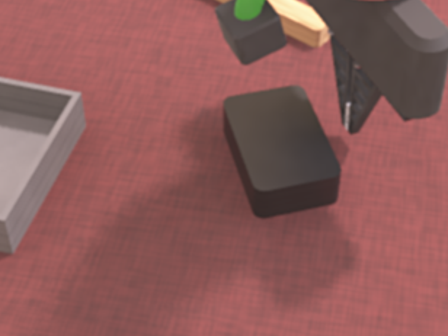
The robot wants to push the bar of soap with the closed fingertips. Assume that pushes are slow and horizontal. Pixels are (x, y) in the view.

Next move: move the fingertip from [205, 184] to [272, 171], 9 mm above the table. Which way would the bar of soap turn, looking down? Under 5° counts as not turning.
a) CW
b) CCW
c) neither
b
